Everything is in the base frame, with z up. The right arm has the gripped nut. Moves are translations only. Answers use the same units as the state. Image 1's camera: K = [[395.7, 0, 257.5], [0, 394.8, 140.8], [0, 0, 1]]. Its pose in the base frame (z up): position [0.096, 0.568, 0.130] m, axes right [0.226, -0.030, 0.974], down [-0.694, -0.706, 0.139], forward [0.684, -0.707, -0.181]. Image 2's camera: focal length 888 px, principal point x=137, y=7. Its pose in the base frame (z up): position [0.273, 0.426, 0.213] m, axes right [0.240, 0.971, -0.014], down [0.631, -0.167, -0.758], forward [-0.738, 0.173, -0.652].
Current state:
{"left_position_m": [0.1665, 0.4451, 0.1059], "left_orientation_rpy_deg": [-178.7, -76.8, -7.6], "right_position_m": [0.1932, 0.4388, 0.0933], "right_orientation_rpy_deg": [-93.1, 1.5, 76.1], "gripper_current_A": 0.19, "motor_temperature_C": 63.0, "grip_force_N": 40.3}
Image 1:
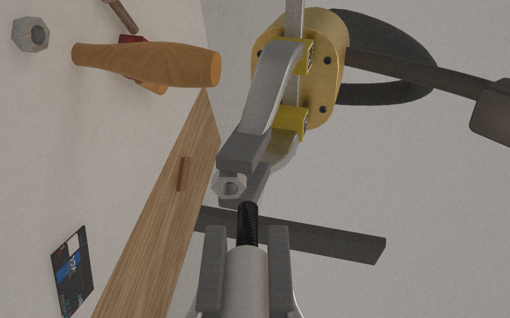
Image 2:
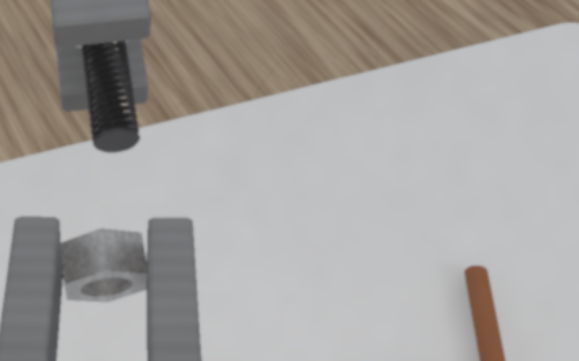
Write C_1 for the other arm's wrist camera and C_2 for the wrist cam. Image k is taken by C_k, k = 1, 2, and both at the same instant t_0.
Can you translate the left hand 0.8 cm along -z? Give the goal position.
[0.1665, 0.4451, 0.0979]
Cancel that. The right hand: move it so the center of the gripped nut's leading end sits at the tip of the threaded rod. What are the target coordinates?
[0.1823, 0.4440, 0.1046]
